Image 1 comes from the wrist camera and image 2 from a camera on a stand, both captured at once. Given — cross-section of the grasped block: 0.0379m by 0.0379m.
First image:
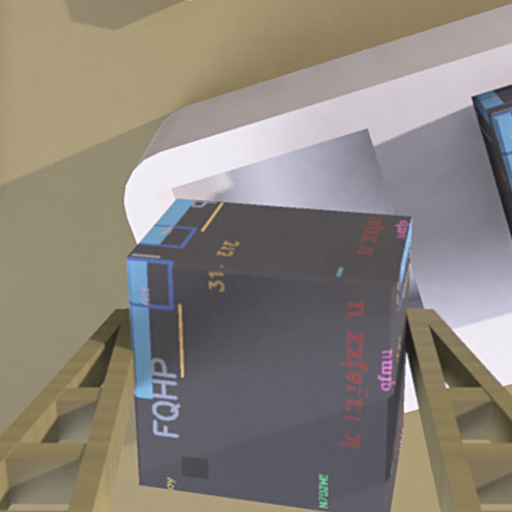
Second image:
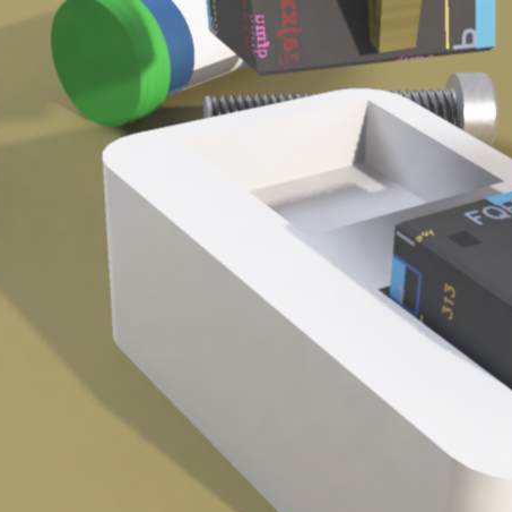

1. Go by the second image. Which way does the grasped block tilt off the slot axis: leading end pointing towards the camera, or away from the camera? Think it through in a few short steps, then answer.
If it were straight, the grasped block would be seen about 70° from end-on
It's seen about 79° from end-on
Its rear end leans 79 - 70 = 9° away from the camera, so its leading end points towards the camera
Answer: Towards

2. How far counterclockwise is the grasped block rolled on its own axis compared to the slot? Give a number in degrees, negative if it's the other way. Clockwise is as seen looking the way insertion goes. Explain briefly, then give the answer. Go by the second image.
Across its leading end, its midline runs from x=235, y=54 to x=448, y=31
Matched to the slot, that would run from x=249, y=60 to x=431, y=26
So it's rolled about 18° clockwise
Answer: -18

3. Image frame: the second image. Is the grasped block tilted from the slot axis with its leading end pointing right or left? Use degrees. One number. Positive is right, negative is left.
6

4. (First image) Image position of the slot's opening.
x=294, y=261

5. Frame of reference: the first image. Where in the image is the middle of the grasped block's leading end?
x=292, y=312

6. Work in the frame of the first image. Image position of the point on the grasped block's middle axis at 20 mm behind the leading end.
x=265, y=377

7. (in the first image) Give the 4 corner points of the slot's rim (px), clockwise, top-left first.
x=155, y=193, x=367, y=128, x=430, y=327, x=226, y=384

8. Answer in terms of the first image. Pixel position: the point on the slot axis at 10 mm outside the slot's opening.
x=293, y=282

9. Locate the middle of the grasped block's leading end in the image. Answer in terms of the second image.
x=343, y=42

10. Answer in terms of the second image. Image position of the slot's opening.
x=340, y=161

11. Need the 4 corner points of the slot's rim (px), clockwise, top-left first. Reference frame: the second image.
x=181, y=141, x=368, y=99, x=505, y=181, x=307, y=236

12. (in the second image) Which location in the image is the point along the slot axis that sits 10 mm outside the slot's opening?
x=343, y=106

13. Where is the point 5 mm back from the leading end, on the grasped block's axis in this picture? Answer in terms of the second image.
x=342, y=11

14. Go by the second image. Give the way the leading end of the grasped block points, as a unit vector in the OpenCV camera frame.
[0.05, 0.90, 0.44]

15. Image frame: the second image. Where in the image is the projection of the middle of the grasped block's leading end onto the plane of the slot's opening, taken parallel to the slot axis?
x=338, y=161

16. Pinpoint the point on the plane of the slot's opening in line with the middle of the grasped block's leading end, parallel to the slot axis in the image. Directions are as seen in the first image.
x=294, y=263

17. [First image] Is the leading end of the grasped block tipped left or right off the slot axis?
Right
